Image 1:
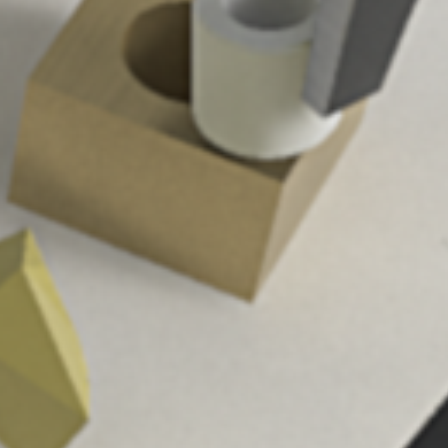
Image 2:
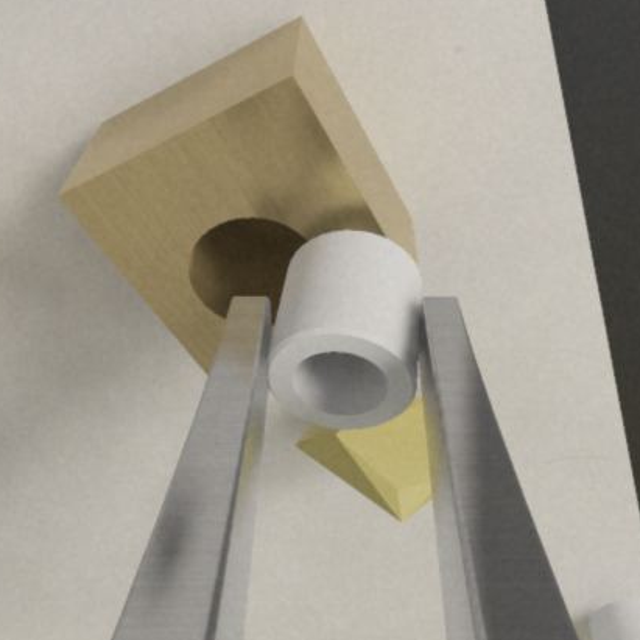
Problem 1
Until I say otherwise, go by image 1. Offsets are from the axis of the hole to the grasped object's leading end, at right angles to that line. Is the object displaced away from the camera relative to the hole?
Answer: No

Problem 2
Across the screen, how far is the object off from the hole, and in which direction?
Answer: 11.5 mm to the right

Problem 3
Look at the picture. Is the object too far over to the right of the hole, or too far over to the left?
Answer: right

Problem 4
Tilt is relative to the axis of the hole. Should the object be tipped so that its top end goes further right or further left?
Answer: right
